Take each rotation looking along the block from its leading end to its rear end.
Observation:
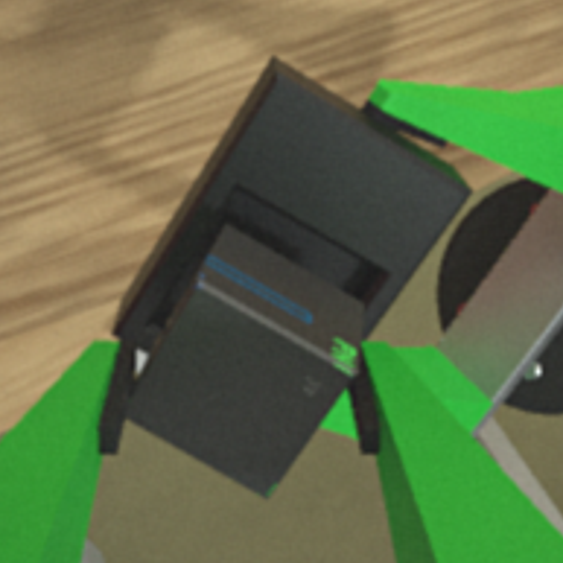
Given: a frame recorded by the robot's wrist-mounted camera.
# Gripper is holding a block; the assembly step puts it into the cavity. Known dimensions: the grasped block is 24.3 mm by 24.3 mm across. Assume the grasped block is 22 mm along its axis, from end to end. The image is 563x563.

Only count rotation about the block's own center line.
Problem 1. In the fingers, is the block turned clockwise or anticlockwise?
Anticlockwise
